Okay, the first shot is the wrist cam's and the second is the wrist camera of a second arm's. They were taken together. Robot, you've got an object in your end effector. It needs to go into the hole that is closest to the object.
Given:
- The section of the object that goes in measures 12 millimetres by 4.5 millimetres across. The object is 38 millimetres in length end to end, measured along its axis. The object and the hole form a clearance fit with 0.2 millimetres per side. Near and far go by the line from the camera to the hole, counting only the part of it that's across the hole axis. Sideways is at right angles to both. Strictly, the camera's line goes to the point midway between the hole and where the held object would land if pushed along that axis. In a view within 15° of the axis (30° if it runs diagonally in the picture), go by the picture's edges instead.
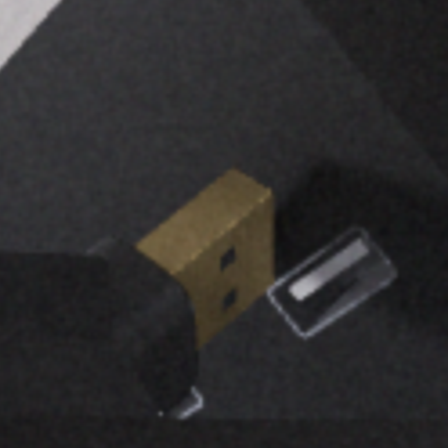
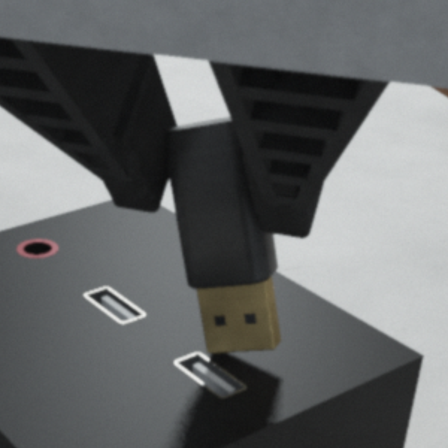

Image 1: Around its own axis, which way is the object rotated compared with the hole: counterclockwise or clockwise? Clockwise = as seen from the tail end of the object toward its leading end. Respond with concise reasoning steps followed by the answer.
Across its leading end, its midline runs from (236, 213) to (275, 239)
Matched to the hole, that would run from (238, 205) to (272, 246)
So it's rolled about 33° counterclockwise
Final answer: counterclockwise
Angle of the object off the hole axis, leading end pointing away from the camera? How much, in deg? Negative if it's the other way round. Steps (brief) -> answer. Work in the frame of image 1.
Leading end at (255, 226)
10 mm back along its center line: (172, 295)
If it were straight, that would be at (192, 281)
The difference has a component of 29.3 px away from the camera
At about 8.74 px/mm, that's 29.3 / 8.74 = 3.4 mm
Its tail end leans asin(3.4 / 10) = 20° that way, so its leading end points towards the camera
Final answer: -20
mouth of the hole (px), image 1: (330, 283)
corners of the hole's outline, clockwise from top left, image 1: (268, 292), (358, 227), (395, 273), (303, 335)
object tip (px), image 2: (244, 347)
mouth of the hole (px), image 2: (209, 374)
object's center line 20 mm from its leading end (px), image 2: (225, 232)
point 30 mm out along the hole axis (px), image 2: (220, 207)
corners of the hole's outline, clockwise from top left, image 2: (175, 362), (198, 353), (245, 387), (222, 397)
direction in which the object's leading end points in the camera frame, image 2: [0.19, 0.94, 0.30]
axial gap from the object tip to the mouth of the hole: 2.1 mm
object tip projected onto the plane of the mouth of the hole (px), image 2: (243, 358)
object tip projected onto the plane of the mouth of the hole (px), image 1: (267, 215)
